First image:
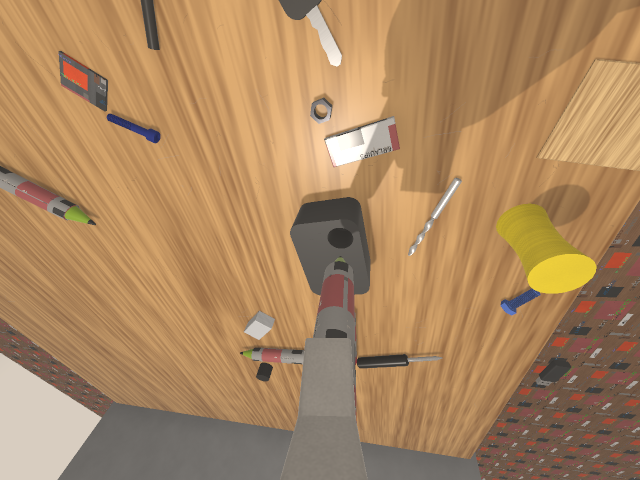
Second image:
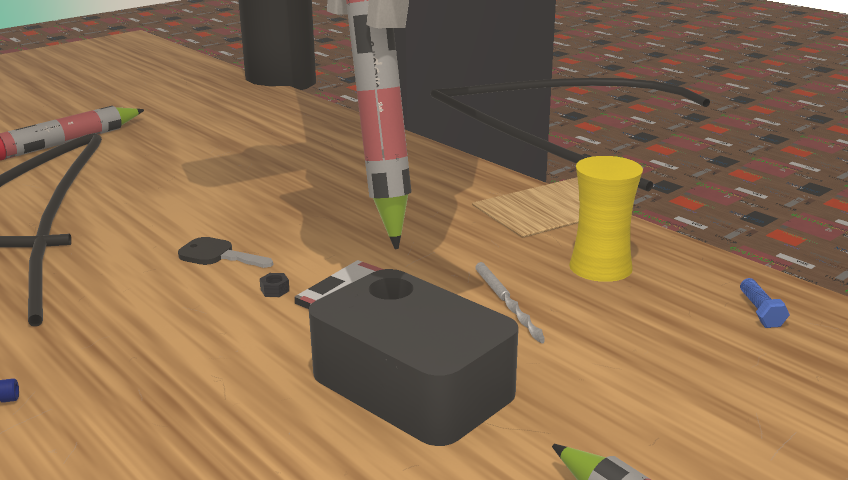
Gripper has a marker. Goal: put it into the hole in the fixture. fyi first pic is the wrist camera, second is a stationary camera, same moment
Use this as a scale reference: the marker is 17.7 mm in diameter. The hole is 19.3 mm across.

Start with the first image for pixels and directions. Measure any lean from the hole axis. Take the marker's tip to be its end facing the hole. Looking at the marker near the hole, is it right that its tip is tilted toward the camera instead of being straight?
No
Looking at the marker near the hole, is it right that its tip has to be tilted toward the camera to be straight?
Yes
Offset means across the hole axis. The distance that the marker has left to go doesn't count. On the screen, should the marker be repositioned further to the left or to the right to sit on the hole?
It should be repositioned further to the left.
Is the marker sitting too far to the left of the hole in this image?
No
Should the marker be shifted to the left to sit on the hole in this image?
Yes
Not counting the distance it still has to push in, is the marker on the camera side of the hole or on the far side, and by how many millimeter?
On the far side, 1.2 mm.
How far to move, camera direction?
1.2 mm toward the camera.
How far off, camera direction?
1.2 mm too far from the camera.
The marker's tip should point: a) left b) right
b
